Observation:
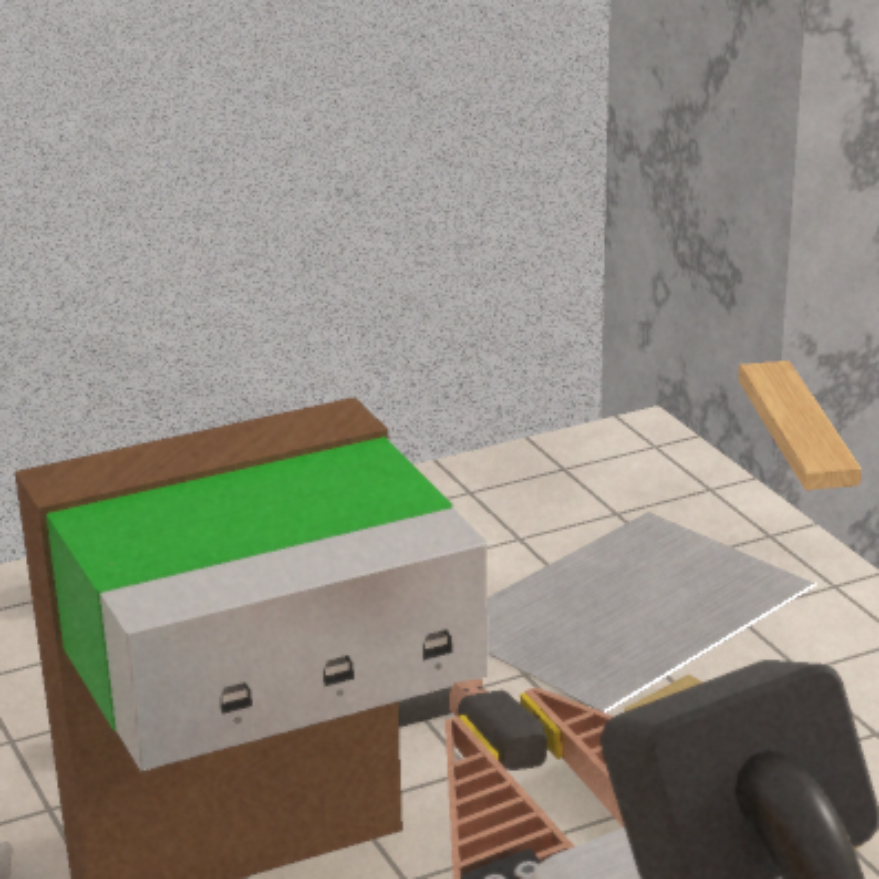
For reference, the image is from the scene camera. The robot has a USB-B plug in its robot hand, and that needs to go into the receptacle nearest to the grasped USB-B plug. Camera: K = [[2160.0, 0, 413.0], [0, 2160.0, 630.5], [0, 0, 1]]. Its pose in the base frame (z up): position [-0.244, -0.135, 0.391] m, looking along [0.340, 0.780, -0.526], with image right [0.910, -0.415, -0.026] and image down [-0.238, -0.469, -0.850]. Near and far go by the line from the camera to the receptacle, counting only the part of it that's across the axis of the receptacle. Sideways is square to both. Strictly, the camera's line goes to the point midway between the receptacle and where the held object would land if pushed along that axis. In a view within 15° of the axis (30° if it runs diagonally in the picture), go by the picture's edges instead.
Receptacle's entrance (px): [437, 644]
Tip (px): [463, 694]
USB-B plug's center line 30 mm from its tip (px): [514, 741]
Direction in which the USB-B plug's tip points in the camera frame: [-0.38, -0.35, 0.86]
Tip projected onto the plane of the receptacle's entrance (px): [426, 651]
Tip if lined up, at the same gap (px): [475, 686]

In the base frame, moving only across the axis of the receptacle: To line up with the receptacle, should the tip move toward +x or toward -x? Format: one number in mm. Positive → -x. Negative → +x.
-3.3

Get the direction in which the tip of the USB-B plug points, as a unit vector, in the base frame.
[0.03, 0.99, -0.14]

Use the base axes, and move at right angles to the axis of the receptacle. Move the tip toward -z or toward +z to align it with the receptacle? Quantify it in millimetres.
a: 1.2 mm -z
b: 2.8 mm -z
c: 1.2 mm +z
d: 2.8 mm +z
c

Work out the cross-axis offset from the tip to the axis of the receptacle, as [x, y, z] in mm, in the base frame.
[3.3, 0.0, 1.2]

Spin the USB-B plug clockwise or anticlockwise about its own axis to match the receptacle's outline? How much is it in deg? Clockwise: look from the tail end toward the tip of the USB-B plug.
Anticlockwise, 6°

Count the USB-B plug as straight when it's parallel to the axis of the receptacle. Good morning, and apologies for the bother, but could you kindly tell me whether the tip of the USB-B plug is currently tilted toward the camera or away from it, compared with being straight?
Away

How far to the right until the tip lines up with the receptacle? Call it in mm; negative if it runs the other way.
3.4

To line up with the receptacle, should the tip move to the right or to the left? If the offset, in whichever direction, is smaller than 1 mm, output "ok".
Right
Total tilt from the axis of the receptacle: 9°
